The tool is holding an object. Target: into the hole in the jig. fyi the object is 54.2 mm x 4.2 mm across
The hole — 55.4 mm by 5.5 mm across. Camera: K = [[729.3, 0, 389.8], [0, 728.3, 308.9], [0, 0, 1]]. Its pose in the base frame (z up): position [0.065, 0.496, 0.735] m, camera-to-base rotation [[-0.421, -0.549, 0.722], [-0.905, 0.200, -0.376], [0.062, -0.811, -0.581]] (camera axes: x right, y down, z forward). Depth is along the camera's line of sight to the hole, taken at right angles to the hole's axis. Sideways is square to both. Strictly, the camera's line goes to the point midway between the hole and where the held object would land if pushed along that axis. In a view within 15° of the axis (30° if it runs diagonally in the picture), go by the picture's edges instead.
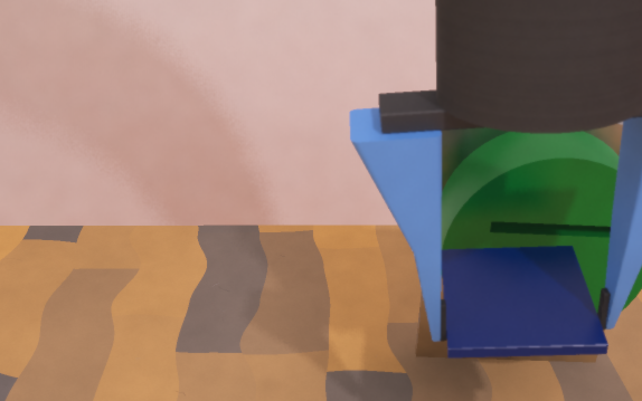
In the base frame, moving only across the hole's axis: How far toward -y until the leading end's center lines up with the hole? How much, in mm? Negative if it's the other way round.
22

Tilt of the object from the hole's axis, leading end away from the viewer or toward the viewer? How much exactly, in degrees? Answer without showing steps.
Away, 1.2°

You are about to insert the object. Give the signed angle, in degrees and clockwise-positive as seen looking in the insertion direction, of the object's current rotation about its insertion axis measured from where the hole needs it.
-6.3°

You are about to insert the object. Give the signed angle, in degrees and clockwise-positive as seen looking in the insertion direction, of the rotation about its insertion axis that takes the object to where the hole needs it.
+6.3°

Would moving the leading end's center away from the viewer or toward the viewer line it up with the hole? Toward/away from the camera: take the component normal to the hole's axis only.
Away

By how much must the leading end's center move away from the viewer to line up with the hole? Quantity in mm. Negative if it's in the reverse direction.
10

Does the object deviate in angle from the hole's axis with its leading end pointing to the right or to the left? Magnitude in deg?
Right, 2.2°

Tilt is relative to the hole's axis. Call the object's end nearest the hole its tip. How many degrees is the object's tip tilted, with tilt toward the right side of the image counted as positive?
2.2°

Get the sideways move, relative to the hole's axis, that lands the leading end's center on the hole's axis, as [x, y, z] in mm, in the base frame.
[-9.5, -21.8, 0.8]

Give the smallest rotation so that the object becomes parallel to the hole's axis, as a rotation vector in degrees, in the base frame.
[0, 0, 2]

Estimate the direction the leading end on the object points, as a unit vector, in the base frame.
[0.90, -0.44, 0.00]
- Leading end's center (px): (505, 251)
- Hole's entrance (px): (553, 229)
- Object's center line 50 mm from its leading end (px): (521, 323)
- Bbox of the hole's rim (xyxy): [489, 221, 616, 237]
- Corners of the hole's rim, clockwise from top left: (491, 221), (616, 226), (613, 237), (489, 232)
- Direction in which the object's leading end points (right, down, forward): [0.02, -0.58, 0.81]
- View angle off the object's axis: 31.8°
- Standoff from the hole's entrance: 19 mm
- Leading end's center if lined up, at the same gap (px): (562, 252)
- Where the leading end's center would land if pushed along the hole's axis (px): (499, 228)
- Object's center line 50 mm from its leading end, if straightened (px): (527, 323)
